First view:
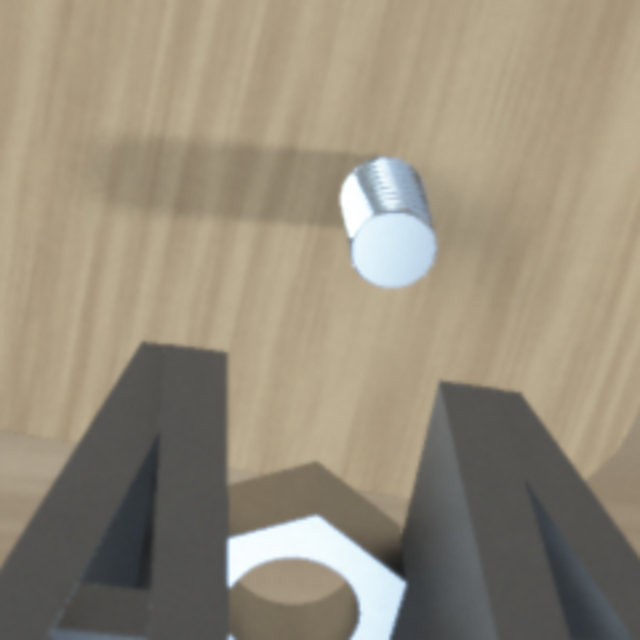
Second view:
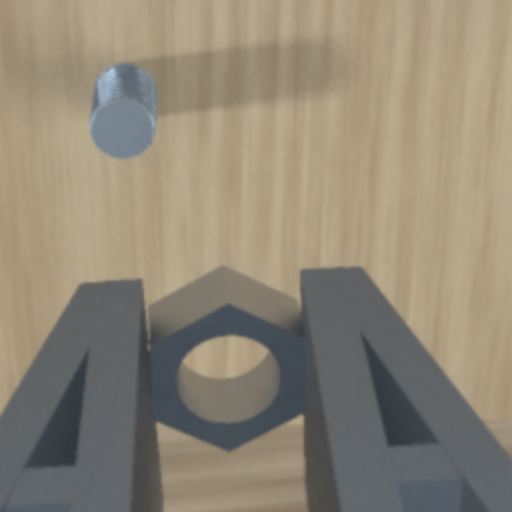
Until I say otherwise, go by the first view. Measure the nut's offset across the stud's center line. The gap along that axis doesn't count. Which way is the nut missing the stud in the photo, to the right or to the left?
It's missing it to the left.
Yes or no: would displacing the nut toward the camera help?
No
